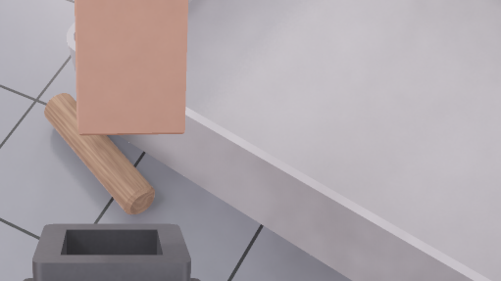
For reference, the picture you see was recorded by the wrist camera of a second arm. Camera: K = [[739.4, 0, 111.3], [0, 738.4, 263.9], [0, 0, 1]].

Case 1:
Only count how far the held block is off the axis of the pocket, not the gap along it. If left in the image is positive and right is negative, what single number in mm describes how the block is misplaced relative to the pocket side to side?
-3.0 mm
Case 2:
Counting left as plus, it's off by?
-3.0 mm
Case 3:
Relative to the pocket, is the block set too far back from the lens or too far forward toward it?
Too far forward toward the lens, 3.2 mm.
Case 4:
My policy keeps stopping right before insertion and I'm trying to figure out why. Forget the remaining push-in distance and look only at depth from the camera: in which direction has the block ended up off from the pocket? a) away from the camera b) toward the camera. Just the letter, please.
b
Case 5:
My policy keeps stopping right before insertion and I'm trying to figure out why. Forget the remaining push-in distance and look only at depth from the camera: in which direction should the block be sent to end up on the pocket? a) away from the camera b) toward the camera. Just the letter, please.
a
